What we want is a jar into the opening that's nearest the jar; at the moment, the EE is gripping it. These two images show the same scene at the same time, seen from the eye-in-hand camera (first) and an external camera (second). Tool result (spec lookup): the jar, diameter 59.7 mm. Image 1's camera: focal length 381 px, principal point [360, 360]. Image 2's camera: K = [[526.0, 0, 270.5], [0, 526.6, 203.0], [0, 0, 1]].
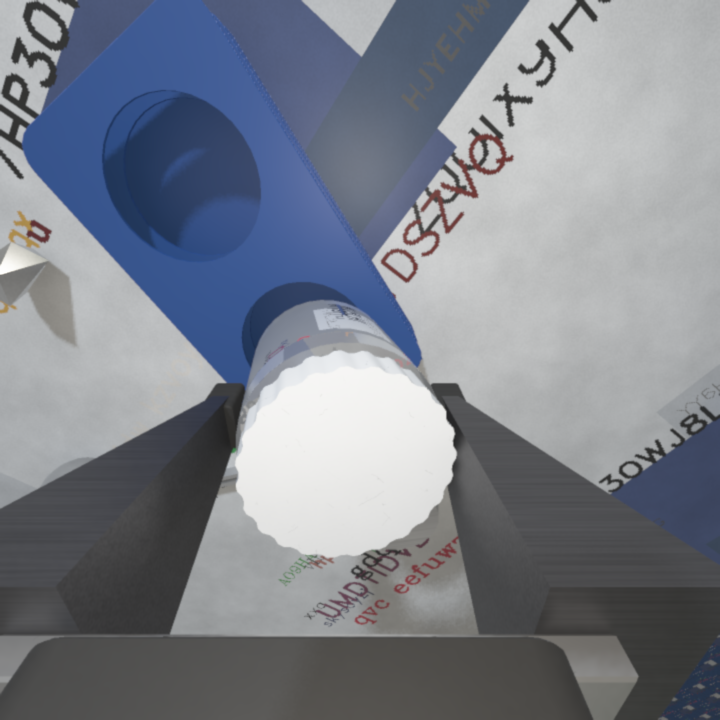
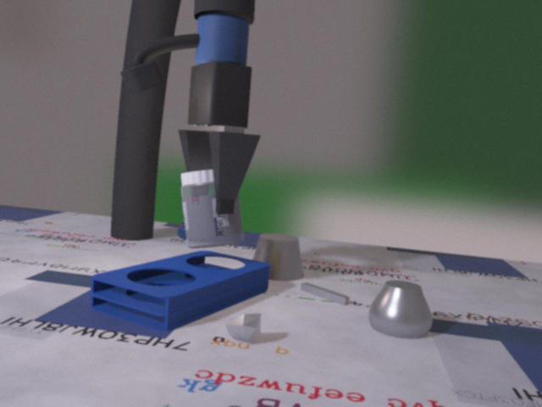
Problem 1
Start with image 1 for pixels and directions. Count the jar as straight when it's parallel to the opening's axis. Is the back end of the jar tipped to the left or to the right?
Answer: right
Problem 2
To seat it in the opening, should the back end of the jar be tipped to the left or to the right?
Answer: left
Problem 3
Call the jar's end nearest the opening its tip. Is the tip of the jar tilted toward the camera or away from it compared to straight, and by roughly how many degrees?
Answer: Away from the camera, 9°
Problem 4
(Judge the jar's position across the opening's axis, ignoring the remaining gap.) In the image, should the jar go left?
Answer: Yes
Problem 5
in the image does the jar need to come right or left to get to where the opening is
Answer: left
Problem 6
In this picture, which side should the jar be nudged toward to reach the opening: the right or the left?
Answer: It should be nudged toward the left.
